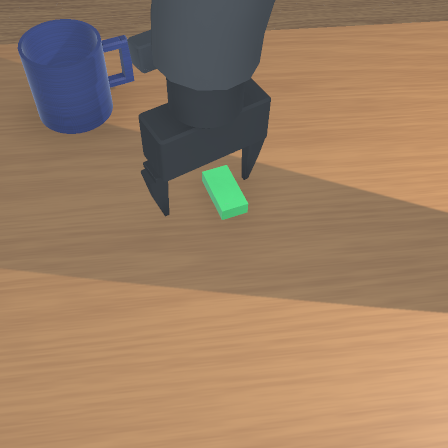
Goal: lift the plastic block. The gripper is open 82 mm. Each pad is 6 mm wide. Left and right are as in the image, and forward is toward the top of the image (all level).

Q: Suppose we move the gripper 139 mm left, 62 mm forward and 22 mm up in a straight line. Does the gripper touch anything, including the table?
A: Yes
